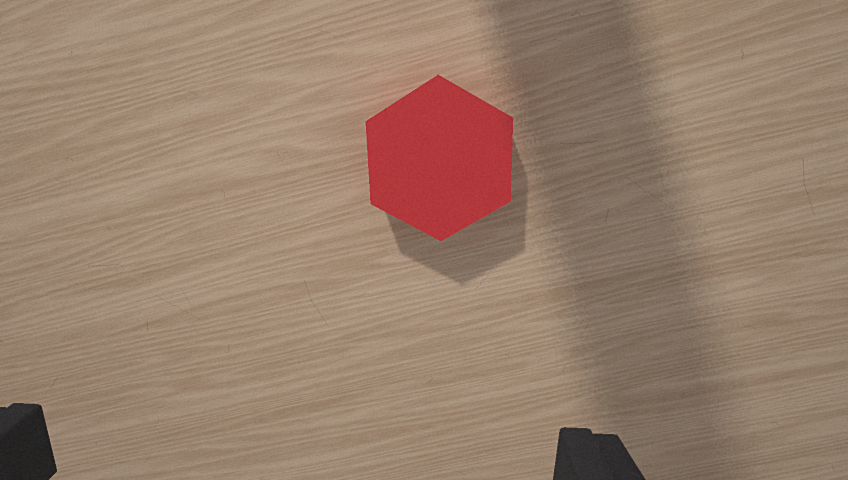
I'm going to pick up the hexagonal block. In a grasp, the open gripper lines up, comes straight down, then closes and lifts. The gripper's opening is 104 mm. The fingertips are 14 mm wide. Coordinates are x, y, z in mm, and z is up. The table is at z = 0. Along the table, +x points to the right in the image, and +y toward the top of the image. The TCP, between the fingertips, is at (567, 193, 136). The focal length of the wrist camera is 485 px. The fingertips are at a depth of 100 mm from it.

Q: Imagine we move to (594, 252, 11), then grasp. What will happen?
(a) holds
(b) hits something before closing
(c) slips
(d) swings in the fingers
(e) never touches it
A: a

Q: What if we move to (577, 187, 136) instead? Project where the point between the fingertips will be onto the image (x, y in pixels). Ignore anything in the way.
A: (351, 473)

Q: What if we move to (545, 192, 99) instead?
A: (257, 358)

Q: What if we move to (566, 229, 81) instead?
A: (339, 212)

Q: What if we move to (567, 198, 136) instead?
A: (298, 429)
